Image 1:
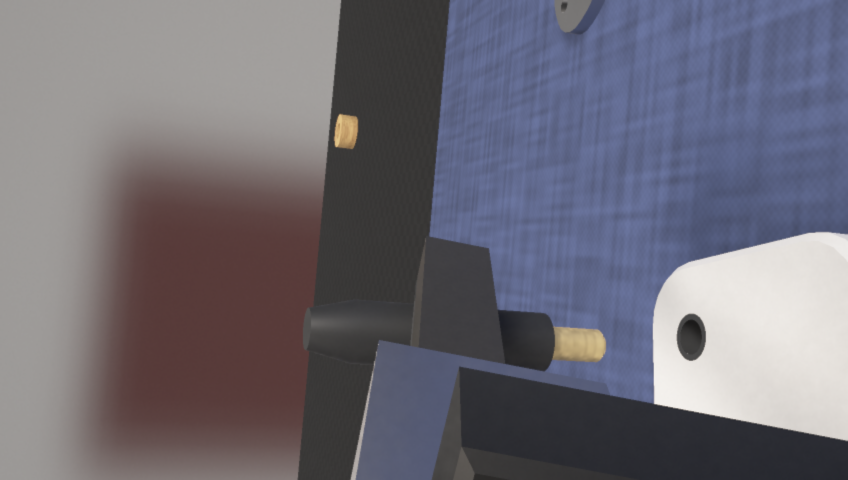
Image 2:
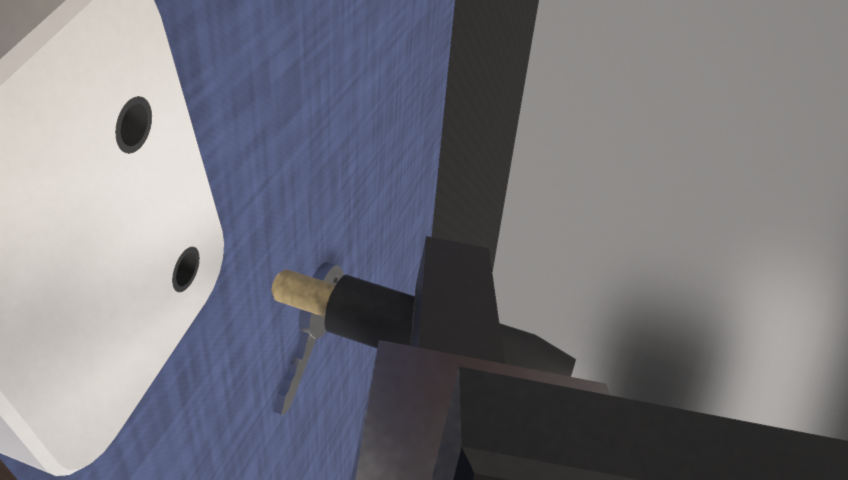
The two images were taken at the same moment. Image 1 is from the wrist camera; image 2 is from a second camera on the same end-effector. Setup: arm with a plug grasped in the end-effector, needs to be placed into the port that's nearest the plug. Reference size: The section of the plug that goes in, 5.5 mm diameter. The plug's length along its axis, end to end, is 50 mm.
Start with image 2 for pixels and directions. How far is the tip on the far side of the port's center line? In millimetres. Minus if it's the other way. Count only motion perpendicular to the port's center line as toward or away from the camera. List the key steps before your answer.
Image 2: tip at (277, 283), port at (186, 269)
Image 1: tip at (600, 346), port at (691, 337)
Let g be the gap along the axis, d the offset away from image 2's camera, and s the offset downward in image 2
s ≈ -2.5 mm
In image 2 it looks 14.5 mm out along the axis: 0.89 g + 0.46 d = 14.5
In image 1 it looks 2.5 mm across the axis (down is positive): -0.8 d - 0.6 s = 2.5
Solving: g = 16.9 mm, d = -1.2 mm
Answer: -1.2

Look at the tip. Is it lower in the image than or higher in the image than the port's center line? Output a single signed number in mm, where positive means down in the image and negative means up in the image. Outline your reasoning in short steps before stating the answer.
Tip at (277, 283), port at (186, 269)
Gap along the axis ≈ 17.0 mm
Pushed straight in, it lands at (187, 254)
Its miss has a component of 14.9 px up in the image
Scale that way ≈ 5.89 px/mm
Offset = 14.9 / 5.89 = 2.5 mm
Answer: -2.5
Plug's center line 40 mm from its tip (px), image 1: (370, 332)
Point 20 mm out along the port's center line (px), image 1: (589, 330)
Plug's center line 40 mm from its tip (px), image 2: (507, 358)
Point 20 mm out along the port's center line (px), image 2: (290, 304)
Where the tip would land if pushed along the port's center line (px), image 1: (686, 351)

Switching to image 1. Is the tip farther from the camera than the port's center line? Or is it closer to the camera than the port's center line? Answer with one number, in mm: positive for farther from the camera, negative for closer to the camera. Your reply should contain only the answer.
1.3

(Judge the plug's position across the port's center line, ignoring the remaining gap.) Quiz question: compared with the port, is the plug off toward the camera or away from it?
Away from it
